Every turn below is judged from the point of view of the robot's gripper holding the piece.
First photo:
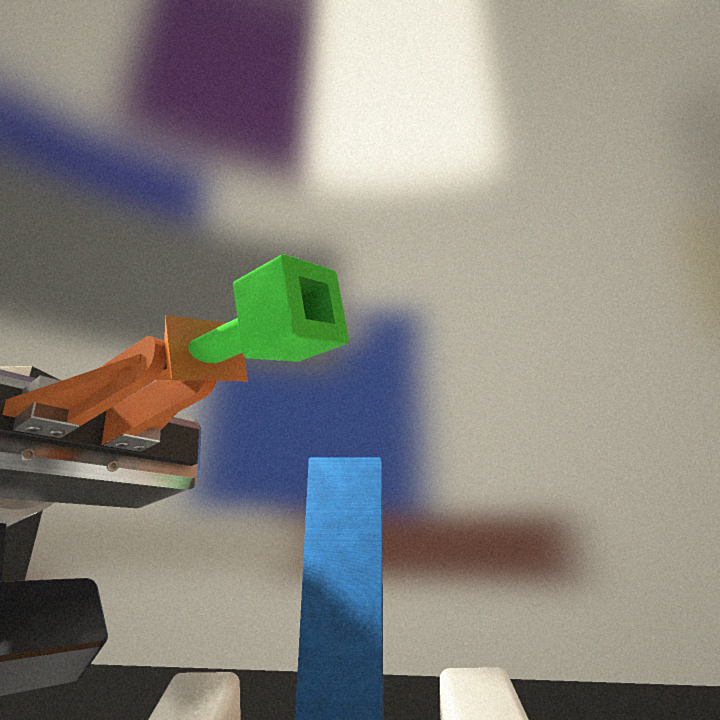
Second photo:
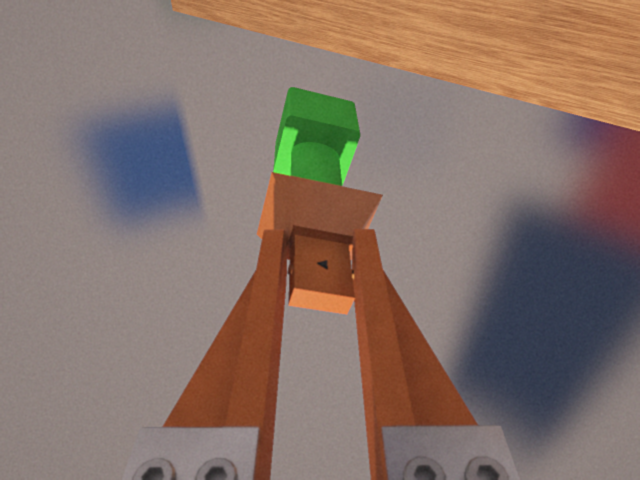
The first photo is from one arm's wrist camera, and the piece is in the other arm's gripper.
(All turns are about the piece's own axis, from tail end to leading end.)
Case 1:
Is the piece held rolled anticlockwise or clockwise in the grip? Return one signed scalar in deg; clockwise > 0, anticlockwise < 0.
15

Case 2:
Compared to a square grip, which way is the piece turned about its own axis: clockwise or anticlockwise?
Clockwise
